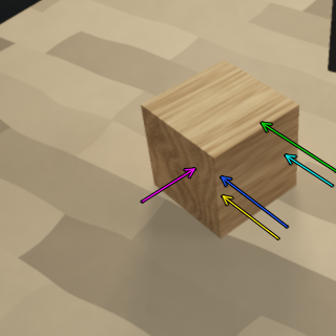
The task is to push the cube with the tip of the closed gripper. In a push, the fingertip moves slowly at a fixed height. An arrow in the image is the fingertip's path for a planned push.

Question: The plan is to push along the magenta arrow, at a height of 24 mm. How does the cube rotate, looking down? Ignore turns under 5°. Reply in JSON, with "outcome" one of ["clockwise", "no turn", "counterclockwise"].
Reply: {"outcome": "no turn"}

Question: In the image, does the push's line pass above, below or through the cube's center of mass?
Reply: Through it

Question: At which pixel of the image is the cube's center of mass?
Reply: [222, 147]

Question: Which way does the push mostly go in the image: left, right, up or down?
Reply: right
